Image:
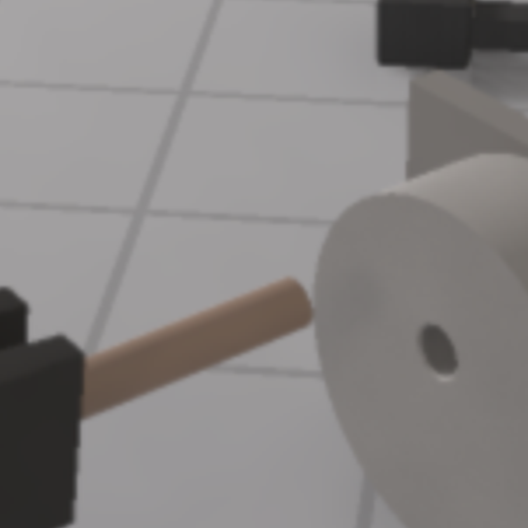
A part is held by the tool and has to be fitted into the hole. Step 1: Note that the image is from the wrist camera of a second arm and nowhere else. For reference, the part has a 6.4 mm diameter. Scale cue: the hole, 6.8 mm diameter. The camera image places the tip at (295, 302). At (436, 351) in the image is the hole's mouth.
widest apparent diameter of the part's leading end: 54 px
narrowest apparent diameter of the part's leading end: 28 px
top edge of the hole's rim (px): (425, 326)
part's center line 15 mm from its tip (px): (190, 345)
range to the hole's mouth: 26.0 cm
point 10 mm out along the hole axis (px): (373, 379)
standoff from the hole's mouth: 17.6 mm
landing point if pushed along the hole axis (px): (411, 255)

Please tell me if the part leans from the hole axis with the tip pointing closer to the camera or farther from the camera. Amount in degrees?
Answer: 0°

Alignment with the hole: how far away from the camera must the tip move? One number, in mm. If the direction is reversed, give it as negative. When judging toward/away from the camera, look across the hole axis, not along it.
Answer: 3.1

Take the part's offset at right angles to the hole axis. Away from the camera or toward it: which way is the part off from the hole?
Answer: toward

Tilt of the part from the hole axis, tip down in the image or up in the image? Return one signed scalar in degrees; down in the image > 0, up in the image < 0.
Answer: 0
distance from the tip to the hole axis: 12.4 mm
